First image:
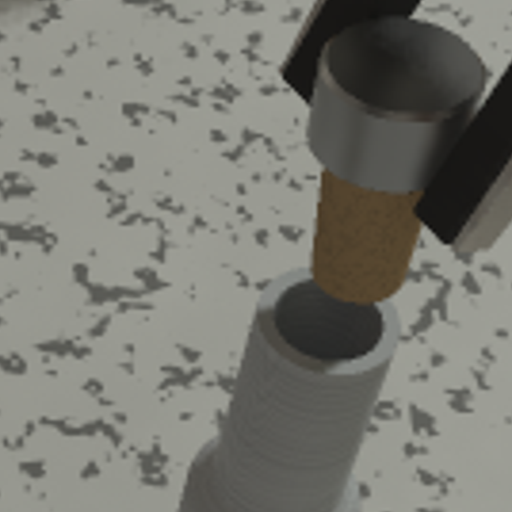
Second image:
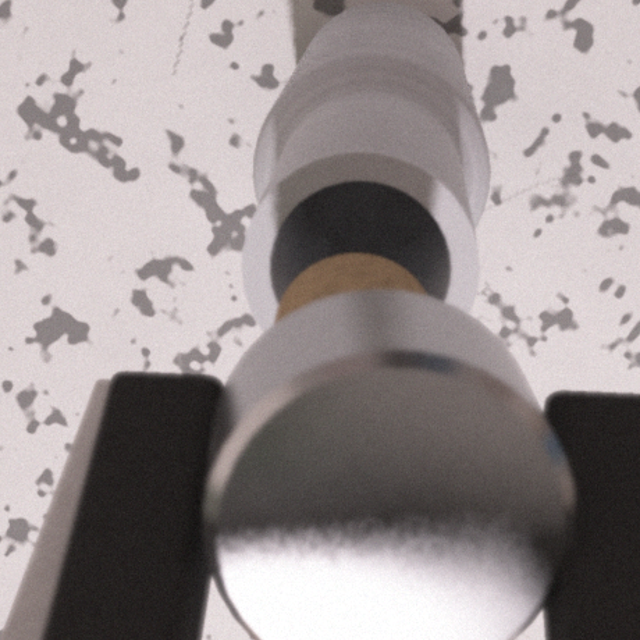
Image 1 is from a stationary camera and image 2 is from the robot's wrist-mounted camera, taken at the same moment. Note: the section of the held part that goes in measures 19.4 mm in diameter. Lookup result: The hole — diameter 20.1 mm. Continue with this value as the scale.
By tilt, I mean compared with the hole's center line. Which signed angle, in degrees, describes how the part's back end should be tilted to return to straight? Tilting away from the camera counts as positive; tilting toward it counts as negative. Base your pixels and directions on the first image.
-4°

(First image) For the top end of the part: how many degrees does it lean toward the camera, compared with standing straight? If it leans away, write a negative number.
-4°

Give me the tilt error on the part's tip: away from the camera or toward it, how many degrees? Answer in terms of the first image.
Toward the camera, 4°

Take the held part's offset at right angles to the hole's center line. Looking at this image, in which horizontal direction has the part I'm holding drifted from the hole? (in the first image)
To the right.

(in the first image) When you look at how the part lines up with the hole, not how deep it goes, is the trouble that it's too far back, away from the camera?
Yes

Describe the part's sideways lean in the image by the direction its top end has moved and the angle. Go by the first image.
Left, 4°

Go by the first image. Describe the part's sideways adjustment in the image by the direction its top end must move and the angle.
Right, 4°

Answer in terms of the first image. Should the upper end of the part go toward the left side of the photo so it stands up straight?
No
